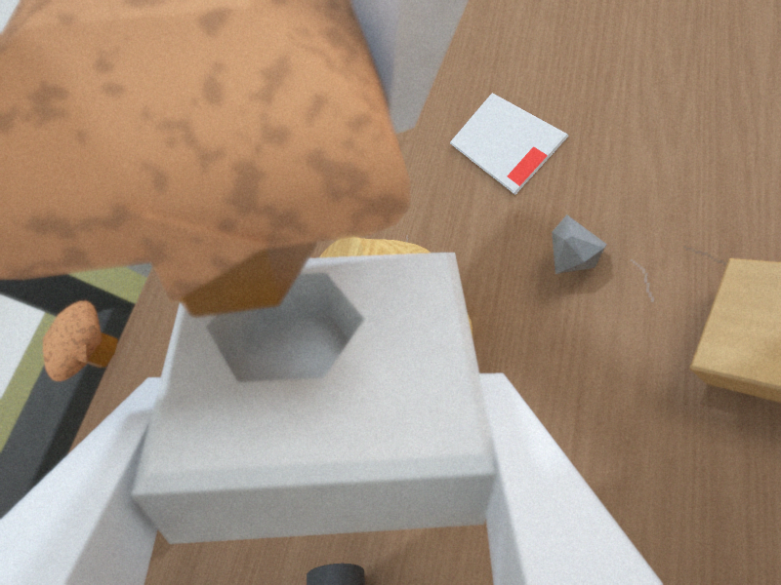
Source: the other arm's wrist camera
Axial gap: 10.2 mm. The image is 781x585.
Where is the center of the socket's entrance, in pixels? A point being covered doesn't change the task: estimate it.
(285, 322)
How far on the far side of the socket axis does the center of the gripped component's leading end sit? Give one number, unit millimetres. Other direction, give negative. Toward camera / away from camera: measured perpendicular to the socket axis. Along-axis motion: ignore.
6.3
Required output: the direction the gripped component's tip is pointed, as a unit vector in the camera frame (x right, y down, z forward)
[0.01, 0.65, 0.76]
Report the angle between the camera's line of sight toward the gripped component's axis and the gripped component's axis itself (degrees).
46 degrees
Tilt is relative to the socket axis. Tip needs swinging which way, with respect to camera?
Toward the camera.
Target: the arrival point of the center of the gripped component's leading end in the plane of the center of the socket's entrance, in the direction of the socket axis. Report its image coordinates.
(249, 303)
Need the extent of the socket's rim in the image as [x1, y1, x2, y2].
[209, 273, 359, 381]
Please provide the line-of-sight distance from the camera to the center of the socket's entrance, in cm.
9.7 cm
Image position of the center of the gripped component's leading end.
(237, 260)
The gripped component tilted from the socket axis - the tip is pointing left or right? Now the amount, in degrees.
right, 1 degree
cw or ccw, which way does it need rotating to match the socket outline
cw
